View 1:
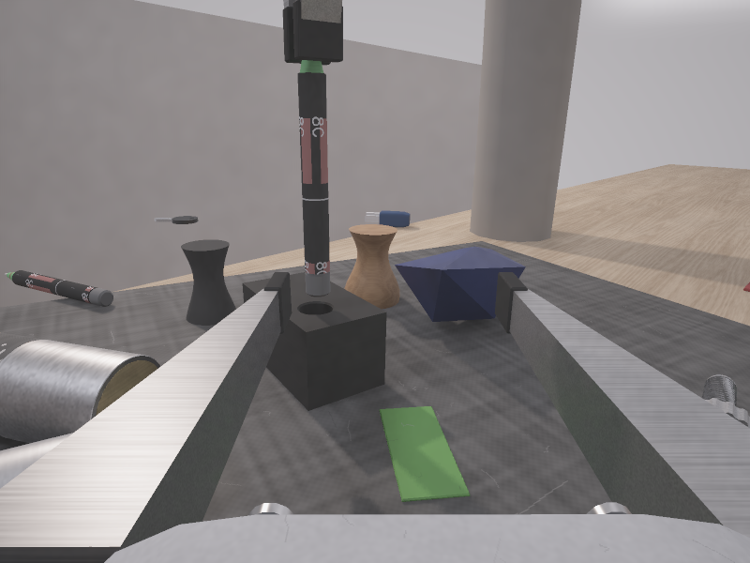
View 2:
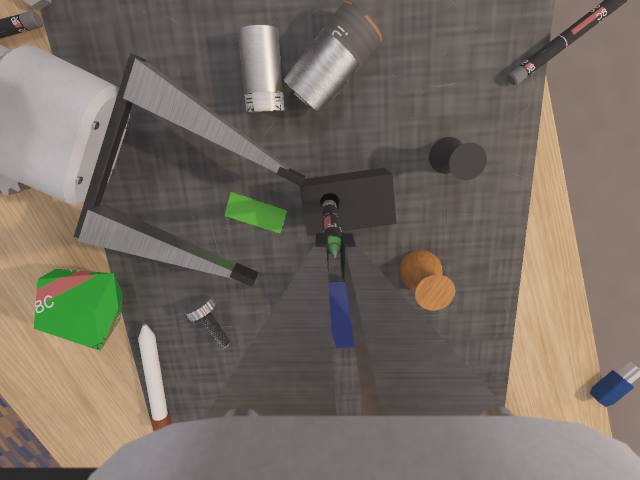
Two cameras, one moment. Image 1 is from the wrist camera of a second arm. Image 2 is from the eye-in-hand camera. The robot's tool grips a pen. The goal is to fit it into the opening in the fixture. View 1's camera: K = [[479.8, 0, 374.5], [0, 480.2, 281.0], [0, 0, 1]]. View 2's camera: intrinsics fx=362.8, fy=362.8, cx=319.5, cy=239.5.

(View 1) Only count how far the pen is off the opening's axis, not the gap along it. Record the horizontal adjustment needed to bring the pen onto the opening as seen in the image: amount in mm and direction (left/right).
1.0 mm left
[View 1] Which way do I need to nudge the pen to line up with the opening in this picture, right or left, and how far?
Left, 1.0 mm
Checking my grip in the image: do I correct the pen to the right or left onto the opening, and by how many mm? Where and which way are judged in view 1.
Left, 1.0 mm
